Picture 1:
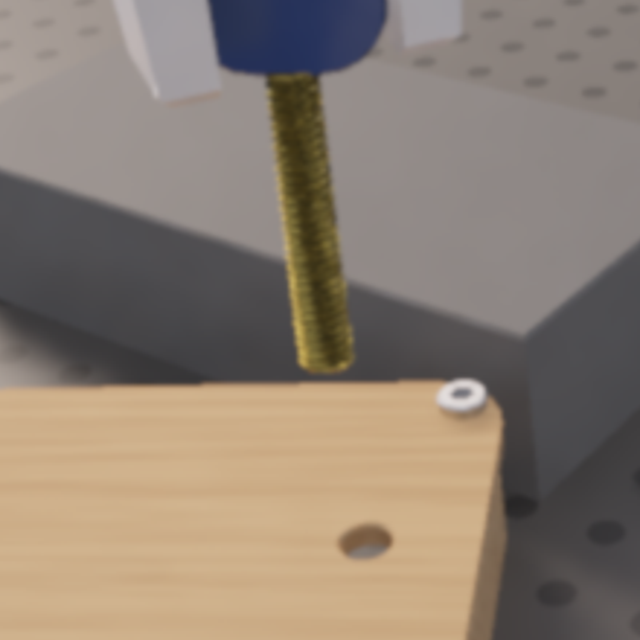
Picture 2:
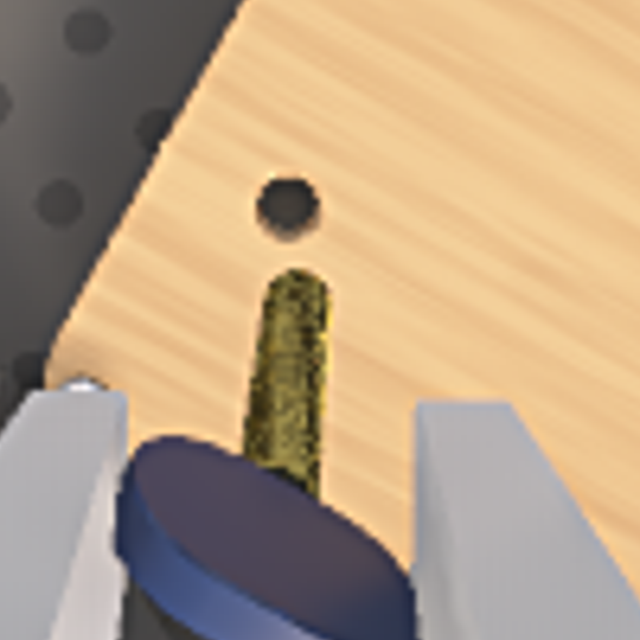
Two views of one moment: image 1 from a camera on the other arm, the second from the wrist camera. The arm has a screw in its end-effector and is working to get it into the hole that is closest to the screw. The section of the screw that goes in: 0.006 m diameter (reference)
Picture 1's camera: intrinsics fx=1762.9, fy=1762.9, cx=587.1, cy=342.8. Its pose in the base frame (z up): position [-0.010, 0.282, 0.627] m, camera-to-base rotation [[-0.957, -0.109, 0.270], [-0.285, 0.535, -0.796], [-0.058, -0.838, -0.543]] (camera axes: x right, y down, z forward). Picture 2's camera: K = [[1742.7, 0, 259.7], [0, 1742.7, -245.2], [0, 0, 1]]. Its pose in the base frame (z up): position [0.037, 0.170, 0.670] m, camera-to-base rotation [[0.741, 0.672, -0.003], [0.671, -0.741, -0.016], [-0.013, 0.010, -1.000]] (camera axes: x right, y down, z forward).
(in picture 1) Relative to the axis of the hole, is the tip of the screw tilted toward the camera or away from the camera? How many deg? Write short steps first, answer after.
If it were straight, the screw would be seen about 58° from end-on
It's seen about 62° from end-on
Its rear end leans 62 - 58 = 4° away from the camera, so its tip points toward the camera
So: Toward, 4°
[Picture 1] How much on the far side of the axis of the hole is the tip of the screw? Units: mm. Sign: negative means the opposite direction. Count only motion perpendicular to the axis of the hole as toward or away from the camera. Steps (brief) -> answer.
Picture 1: tip at (327, 361), hole at (366, 540)
Picture 2: tip at (298, 300), hole at (288, 207)
Let g be the gap along the axis, d the offset away from picture 1's camera, and s the offset to the right in picture 1
s ≈ -1.1 mm
In picture 1 it looks 20.4 mm out along the axis: 0.78 g + 0.62 d = 20.4
In picture 2 it looks 7.8 mm out along the axis: 0.26 g + 0.94 d - 0.24 s = 7.8
Solving: g = 25.4 mm, d = 1.0 mm
So: 1.0
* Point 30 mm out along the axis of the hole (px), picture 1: (332, 328)
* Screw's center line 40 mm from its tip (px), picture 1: (284, 13)
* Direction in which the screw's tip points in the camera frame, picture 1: [0.04, 0.88, 0.46]
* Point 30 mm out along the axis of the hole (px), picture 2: (289, 304)
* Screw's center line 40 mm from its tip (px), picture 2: (269, 550)
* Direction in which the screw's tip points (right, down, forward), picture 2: [0.07, -0.09, 0.99]
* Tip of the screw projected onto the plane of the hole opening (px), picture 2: (296, 219)
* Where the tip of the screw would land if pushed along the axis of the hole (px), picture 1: (356, 537)
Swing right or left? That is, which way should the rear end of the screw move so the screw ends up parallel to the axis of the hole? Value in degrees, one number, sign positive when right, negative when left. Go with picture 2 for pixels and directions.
3
